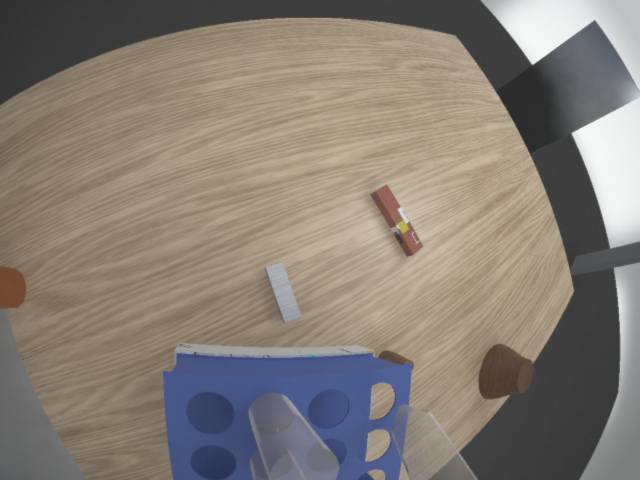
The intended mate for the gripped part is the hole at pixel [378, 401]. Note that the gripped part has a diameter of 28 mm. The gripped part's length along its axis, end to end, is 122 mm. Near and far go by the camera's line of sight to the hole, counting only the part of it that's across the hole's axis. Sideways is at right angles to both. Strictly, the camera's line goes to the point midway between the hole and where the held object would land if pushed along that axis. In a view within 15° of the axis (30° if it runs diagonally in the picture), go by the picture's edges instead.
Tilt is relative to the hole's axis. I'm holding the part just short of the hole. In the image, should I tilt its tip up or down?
Down
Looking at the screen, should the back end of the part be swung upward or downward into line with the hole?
upward
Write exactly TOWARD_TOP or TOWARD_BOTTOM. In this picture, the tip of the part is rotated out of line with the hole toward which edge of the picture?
TOWARD_TOP
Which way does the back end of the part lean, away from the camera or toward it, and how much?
Toward the camera, 11 degrees.
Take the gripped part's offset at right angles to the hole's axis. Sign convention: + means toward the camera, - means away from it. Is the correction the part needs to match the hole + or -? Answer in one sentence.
The correction is +.
